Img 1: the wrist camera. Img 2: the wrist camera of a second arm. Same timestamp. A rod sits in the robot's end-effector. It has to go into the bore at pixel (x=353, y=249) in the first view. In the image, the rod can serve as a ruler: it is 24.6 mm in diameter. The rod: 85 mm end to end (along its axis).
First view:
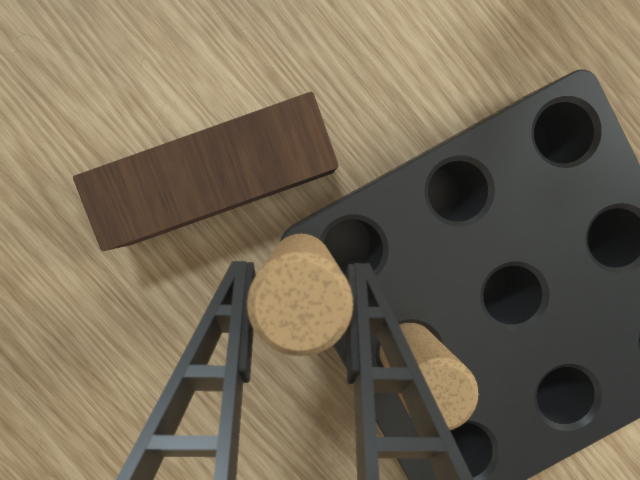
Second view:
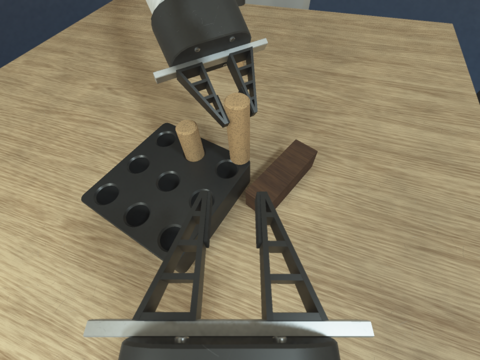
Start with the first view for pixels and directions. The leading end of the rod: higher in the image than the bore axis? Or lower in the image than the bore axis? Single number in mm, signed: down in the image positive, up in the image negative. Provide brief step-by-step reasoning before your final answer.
Tip at (301, 263), bore at (353, 249)
Gap along the axis ≈ 1.5 mm
Pushed straight in, it lands at (301, 263)
Its miss has a component of 13.0 px down in the image
Scale that way ≈ 2.42 px/mm
Offset = 13.0 / 2.42 = 5.4 mm
Final answer: 5.4
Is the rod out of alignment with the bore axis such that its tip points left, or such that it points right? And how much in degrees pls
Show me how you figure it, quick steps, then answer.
Tip at (301, 263)
50 mm back along its center line: (300, 282)
If it were straight, that would be at (300, 282)
The difference has a component of 0.0 px right
At about 3.3 px/mm, that's 0.0 / 3.3 = 0.0 mm
Its rear end leans asin(0.0 / 50) = 0° that way
Final answer: 0 degrees
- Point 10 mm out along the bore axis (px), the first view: (356, 252)
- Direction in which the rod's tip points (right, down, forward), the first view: [-0.02, -0.06, 1.00]
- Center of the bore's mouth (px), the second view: (226, 168)
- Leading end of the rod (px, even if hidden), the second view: (240, 157)
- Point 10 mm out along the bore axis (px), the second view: (226, 163)
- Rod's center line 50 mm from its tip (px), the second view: (238, 127)
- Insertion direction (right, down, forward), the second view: [0.04, 0.55, 0.83]
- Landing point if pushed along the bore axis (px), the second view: (240, 158)
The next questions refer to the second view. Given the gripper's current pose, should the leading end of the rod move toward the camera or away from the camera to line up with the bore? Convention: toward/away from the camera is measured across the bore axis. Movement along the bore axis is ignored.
Toward
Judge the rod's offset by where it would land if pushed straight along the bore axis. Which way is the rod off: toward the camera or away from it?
Away from the camera, 13.6 mm.
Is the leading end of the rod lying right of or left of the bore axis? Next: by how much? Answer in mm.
Right, 17.6 mm
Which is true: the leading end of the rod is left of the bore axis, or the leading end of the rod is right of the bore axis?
Right
